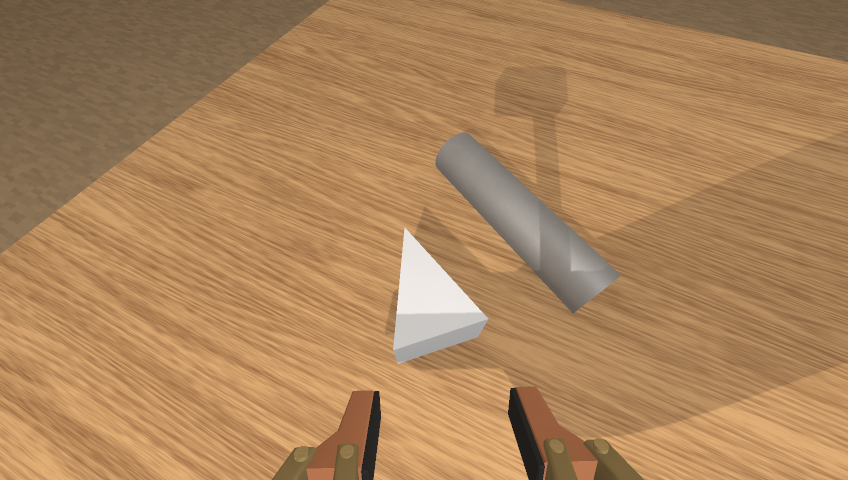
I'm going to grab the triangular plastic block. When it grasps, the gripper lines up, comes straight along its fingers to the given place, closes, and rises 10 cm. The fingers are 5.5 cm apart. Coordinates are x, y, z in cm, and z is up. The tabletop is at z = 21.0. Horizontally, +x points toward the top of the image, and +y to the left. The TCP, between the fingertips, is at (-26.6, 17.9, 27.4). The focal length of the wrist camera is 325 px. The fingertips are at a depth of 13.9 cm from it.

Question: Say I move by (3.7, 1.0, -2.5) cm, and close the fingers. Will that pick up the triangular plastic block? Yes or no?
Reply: No

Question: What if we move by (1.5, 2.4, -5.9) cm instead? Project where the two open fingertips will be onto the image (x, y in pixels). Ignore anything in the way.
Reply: (352, 384) and (443, 381)

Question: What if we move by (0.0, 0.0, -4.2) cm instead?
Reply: (389, 409) and (490, 407)

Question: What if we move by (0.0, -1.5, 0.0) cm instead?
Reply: (415, 404) and (543, 401)

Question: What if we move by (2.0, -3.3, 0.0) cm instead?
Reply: (456, 355) and (575, 352)

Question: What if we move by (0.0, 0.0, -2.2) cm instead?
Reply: (385, 407) and (498, 404)
